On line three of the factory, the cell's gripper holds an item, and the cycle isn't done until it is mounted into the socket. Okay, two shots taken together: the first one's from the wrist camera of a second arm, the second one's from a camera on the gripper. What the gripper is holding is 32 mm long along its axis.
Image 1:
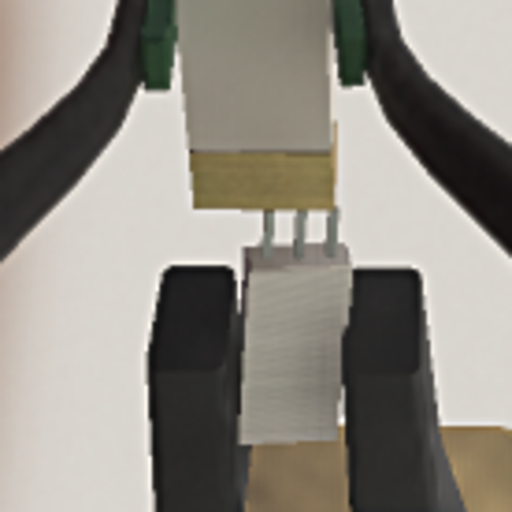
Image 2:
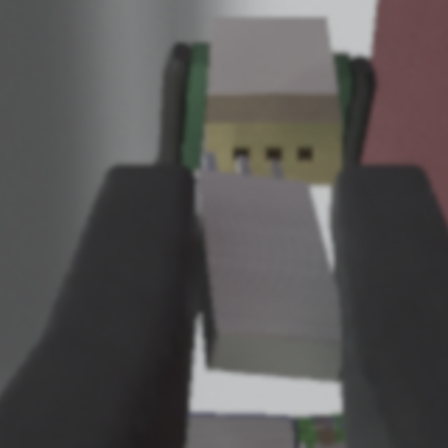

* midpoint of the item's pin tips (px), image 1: (302, 208)
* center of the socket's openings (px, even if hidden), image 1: (267, 186)
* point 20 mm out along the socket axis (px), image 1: (276, 327)
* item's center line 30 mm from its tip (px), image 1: (286, 415)
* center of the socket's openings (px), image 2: (273, 155)
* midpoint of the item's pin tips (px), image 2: (242, 160)
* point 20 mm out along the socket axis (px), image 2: (277, 254)
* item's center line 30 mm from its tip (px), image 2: (275, 340)
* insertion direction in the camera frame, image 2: [-0.01, -0.41, 0.91]
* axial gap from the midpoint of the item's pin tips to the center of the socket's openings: 4.4 mm
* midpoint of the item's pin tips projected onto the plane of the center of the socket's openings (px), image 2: (242, 141)
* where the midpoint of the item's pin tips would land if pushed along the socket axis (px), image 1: (300, 176)
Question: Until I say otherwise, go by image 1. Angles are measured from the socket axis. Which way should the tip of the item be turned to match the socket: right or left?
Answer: Left
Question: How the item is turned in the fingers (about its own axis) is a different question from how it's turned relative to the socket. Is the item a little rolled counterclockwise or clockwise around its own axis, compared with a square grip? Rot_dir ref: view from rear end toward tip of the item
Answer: clockwise
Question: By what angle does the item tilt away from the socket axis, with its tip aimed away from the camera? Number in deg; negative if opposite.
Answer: +1.8
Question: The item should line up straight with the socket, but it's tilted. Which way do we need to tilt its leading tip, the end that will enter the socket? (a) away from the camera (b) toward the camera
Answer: b
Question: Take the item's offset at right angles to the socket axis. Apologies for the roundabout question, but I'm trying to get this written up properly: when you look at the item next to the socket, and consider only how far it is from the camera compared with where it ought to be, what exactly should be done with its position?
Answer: Move it closer to the camera
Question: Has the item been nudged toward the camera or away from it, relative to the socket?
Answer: Away from it
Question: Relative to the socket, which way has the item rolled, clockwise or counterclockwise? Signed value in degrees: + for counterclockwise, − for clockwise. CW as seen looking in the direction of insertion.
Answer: -11.8
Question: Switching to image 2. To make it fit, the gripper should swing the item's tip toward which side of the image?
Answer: Right
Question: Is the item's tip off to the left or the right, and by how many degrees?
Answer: The left, 5.7°
